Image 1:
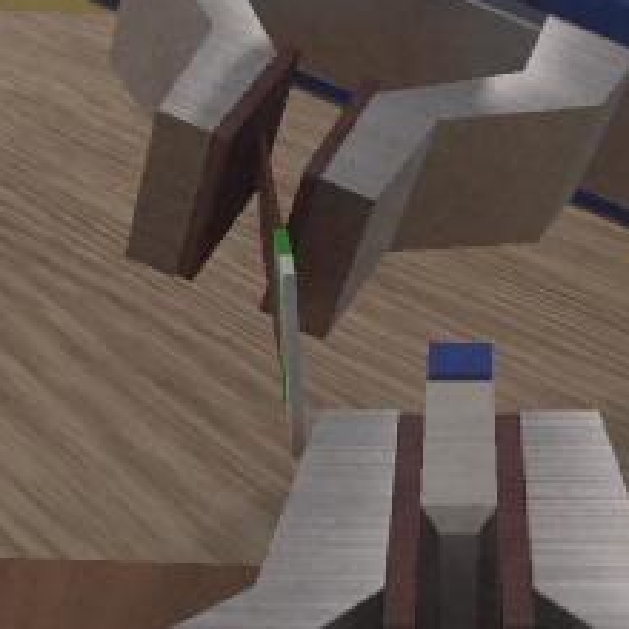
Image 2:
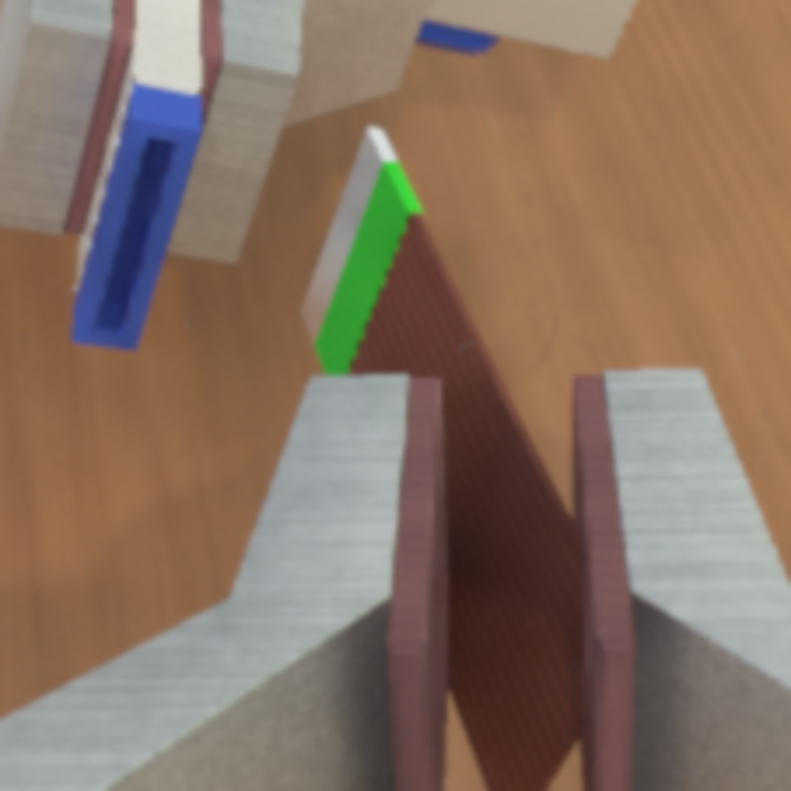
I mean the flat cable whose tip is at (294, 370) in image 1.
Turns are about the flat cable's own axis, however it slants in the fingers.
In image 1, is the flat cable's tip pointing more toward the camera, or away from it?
toward
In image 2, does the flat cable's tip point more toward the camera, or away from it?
away
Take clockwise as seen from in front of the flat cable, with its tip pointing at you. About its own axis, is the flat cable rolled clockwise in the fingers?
no
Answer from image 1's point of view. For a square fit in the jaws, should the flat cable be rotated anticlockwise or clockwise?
clockwise
